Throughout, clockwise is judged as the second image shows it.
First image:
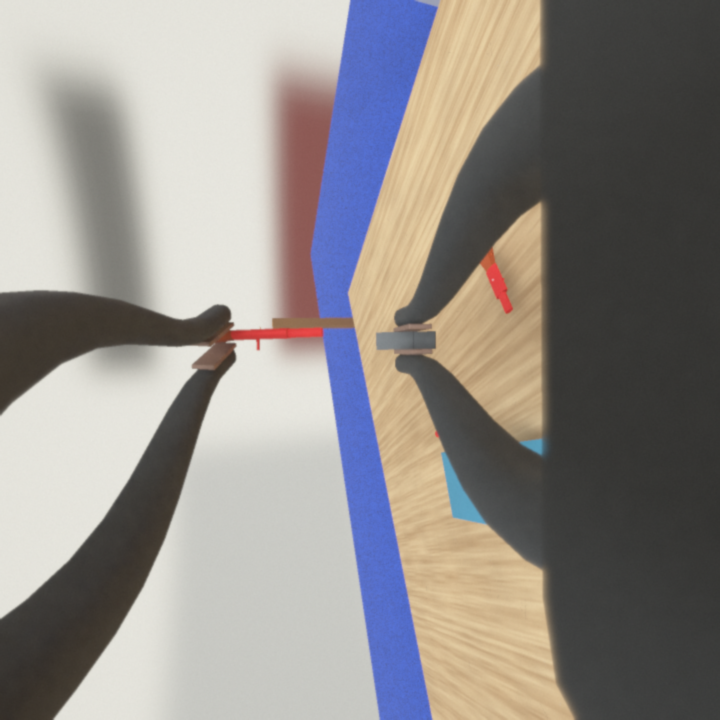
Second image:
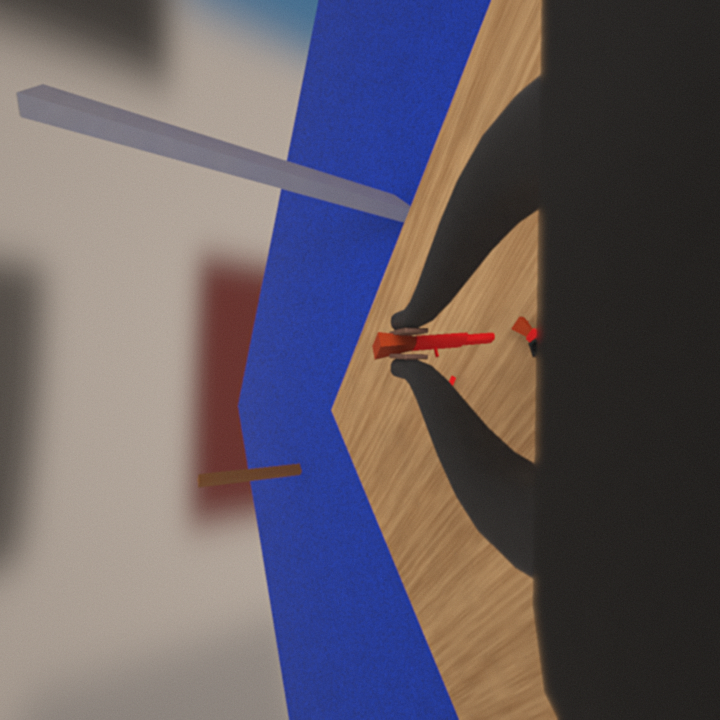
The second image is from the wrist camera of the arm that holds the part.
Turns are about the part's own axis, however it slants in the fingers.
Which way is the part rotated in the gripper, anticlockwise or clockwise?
anticlockwise
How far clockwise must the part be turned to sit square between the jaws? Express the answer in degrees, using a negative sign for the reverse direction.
25
